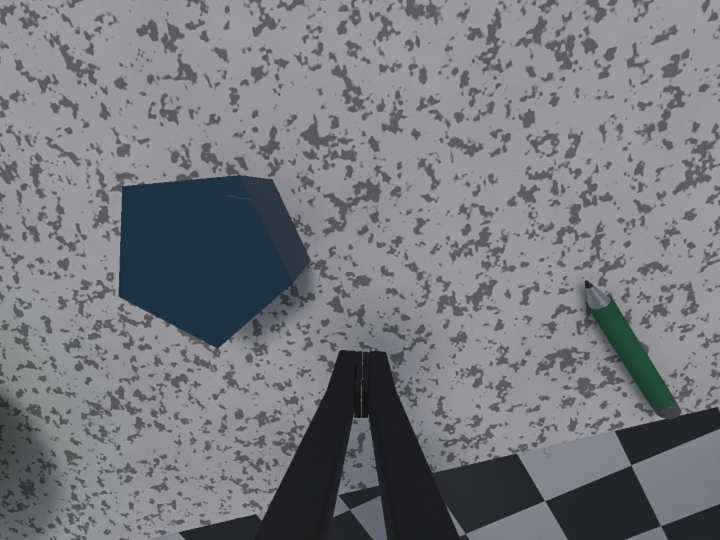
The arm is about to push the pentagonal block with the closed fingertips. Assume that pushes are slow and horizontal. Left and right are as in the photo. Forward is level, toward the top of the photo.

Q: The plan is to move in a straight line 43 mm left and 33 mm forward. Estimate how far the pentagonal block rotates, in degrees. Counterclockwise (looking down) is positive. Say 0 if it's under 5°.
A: 0

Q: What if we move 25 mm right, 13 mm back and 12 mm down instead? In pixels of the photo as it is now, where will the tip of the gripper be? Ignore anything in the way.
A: (416, 373)

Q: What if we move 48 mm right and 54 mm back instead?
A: (464, 467)

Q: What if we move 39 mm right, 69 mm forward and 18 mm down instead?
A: (455, 195)

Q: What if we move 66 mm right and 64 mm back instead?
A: (501, 486)

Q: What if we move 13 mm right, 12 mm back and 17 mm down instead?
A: (390, 366)
